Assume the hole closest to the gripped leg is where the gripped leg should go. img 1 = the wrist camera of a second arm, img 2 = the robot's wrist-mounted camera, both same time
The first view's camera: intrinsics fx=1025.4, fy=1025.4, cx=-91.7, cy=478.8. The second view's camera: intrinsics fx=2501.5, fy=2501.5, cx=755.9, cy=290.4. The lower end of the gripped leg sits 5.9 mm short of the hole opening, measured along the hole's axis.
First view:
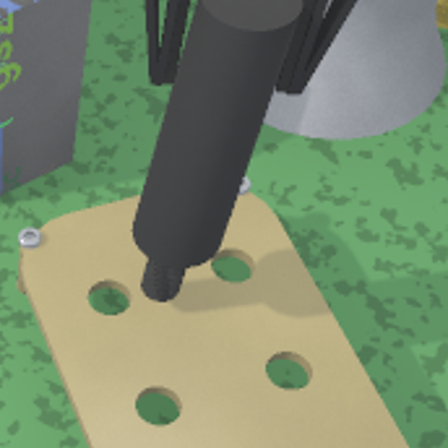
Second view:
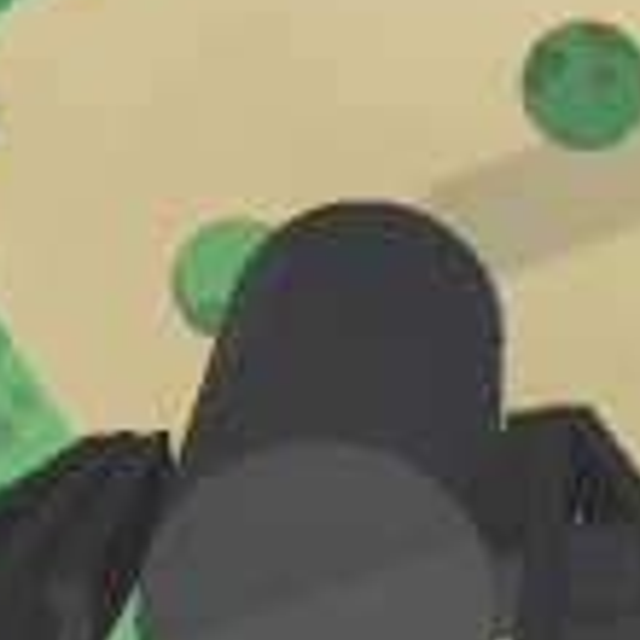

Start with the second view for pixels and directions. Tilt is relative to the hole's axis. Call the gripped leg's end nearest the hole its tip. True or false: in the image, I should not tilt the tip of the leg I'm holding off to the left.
True
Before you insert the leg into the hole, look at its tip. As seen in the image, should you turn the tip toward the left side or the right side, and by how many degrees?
The right side, 2 degrees
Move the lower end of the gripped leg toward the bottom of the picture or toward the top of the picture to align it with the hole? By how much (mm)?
Down, 1 mm
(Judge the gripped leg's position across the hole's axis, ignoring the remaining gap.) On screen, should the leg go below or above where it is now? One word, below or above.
below
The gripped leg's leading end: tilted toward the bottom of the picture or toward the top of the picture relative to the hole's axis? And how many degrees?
Down, 1 deg
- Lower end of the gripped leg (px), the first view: (159, 287)
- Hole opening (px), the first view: (109, 297)
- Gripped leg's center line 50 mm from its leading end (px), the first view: (207, 137)
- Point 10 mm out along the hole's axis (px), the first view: (114, 273)
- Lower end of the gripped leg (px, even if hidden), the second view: (373, 282)
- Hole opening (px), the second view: (238, 282)
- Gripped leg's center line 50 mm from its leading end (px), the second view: (348, 440)
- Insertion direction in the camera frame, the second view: [-0.08, -0.23, 0.97]
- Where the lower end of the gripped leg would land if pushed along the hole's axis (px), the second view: (378, 266)
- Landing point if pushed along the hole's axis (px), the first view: (156, 301)
